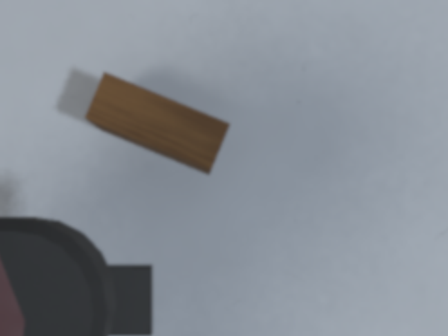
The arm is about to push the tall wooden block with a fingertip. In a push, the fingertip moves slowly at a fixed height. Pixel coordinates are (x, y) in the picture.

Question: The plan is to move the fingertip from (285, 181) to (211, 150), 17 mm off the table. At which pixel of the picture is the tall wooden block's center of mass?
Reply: (160, 127)

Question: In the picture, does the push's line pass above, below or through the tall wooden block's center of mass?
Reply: Through it

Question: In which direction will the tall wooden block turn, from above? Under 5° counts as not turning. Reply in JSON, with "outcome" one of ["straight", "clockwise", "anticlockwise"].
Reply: {"outcome": "straight"}
